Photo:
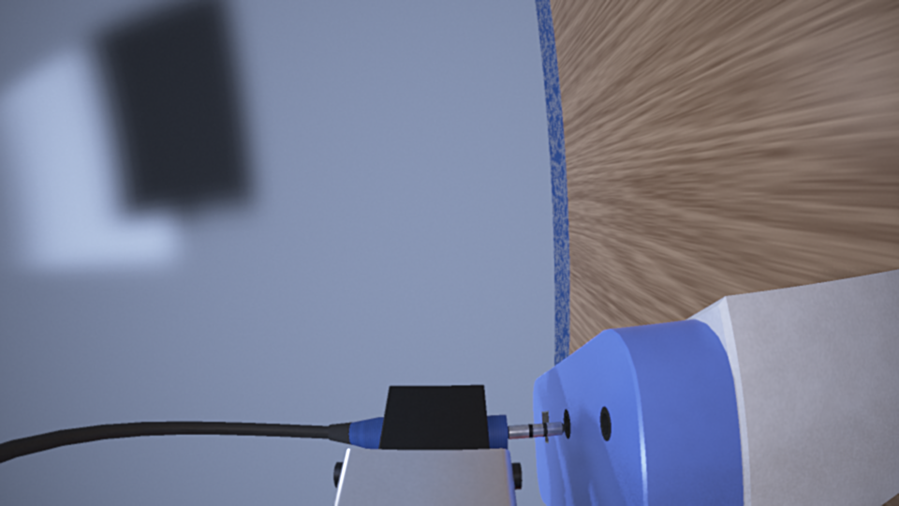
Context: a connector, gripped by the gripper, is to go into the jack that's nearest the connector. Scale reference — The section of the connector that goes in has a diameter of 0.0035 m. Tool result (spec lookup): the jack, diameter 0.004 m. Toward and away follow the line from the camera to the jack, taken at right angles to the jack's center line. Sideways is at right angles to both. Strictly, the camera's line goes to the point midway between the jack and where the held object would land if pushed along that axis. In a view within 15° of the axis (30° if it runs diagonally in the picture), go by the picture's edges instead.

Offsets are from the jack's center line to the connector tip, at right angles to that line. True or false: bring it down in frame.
False

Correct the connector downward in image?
No

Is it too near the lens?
No

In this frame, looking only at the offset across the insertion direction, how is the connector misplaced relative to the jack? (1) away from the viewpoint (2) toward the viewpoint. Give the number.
1

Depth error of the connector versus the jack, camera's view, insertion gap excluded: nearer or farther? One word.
farther
